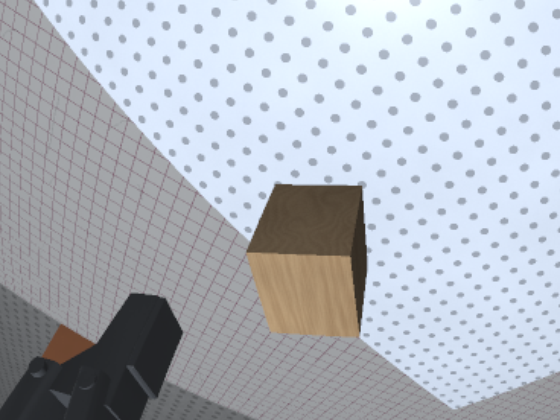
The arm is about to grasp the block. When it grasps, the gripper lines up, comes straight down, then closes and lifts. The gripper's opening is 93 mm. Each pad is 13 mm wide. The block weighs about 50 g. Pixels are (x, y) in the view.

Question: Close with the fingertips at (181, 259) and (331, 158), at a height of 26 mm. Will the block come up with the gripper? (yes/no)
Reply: no
